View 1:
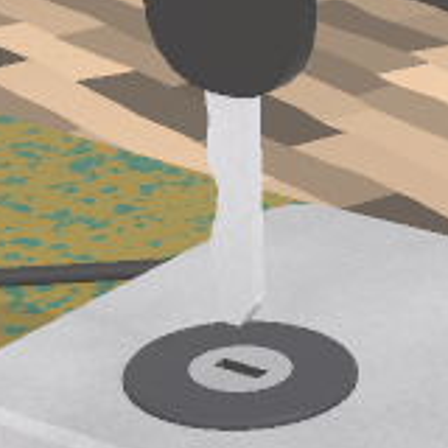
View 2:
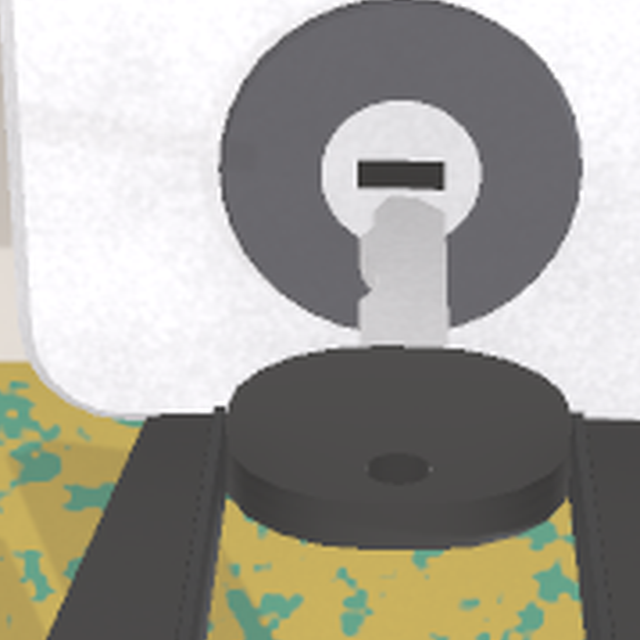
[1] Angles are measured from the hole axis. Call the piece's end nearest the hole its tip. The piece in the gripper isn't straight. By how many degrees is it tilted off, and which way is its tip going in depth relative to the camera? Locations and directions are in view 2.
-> 2°, tip away from the camera

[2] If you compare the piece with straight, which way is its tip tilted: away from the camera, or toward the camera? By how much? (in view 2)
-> Away from the camera, 2 degrees
